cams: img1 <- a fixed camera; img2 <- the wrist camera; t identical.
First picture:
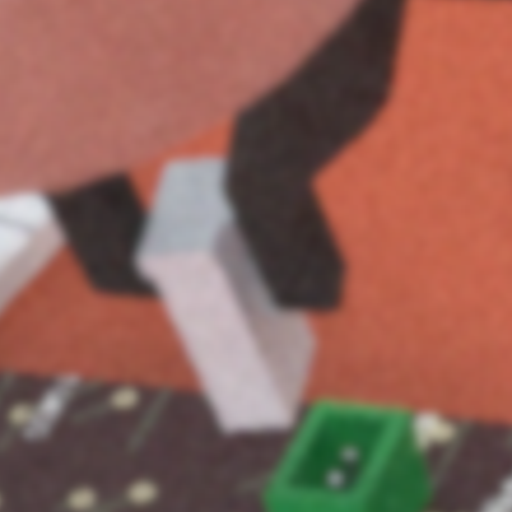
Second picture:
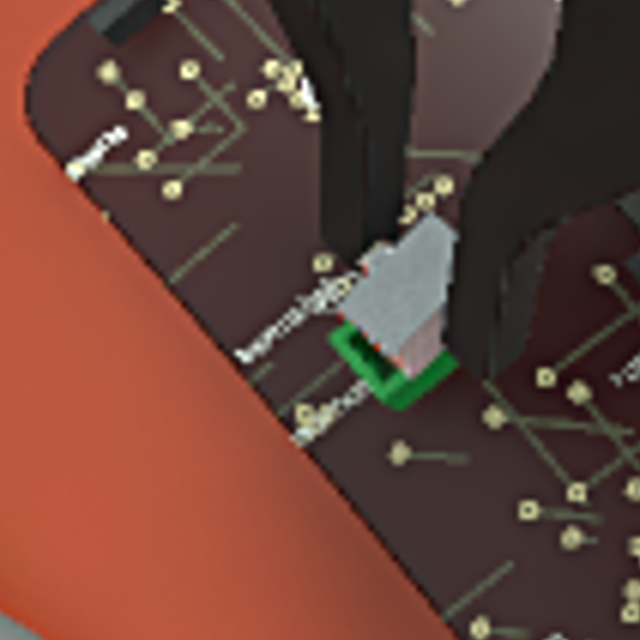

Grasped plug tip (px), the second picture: (425, 323)

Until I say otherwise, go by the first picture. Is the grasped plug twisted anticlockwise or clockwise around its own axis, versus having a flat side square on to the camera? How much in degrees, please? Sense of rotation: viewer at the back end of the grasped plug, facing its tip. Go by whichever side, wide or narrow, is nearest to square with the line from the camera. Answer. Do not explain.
Clockwise, 29°

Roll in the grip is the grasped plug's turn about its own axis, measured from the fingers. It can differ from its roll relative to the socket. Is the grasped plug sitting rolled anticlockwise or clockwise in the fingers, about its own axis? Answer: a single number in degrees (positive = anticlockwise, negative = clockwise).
+1
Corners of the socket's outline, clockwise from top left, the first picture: (326, 410), (393, 418), (351, 493), (283, 486)

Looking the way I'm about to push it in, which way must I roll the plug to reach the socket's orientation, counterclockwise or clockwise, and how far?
Clockwise, 8°.

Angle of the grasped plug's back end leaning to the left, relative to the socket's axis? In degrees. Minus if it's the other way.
+8

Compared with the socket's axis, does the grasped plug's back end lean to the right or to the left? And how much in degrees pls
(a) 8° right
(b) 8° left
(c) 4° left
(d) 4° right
b
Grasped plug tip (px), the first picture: (272, 388)
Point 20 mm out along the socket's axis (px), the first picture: (289, 254)
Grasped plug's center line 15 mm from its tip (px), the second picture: (414, 293)
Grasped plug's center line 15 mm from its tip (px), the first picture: (209, 250)

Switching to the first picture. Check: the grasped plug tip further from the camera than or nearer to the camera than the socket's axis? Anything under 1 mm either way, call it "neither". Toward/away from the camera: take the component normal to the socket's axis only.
neither
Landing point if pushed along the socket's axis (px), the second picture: (442, 337)
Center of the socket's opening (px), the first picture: (338, 451)
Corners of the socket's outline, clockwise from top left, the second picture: (345, 339), (422, 277), (460, 321), (382, 383)
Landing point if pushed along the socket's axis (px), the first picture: (292, 467)
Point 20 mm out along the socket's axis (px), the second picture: (350, 291)

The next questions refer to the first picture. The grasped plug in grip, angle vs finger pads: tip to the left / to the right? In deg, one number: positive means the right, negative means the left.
+12
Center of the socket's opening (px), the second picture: (402, 330)
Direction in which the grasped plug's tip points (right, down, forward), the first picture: [0.22, 0.68, 0.70]
